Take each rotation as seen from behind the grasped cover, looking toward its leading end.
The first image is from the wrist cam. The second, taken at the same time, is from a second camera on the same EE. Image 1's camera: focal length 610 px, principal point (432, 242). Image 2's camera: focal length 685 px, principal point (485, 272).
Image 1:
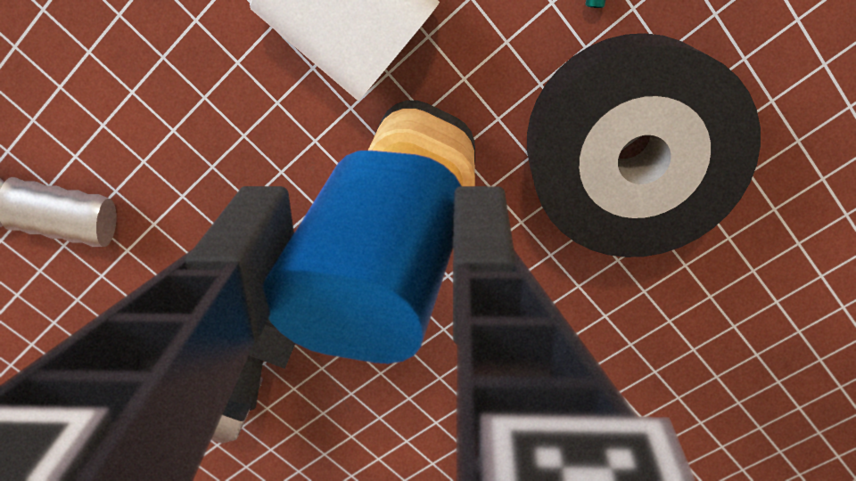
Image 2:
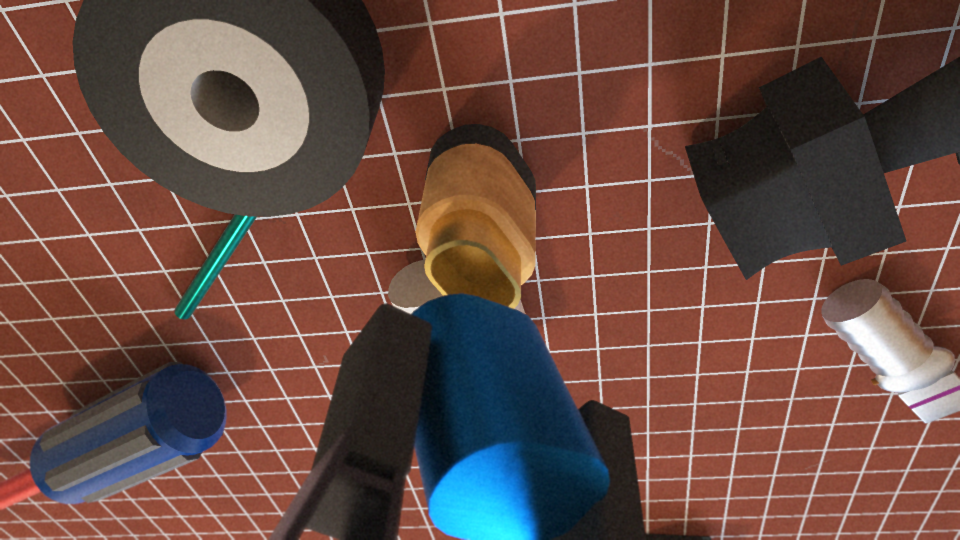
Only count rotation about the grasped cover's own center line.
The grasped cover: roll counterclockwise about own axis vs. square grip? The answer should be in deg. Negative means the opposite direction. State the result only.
2
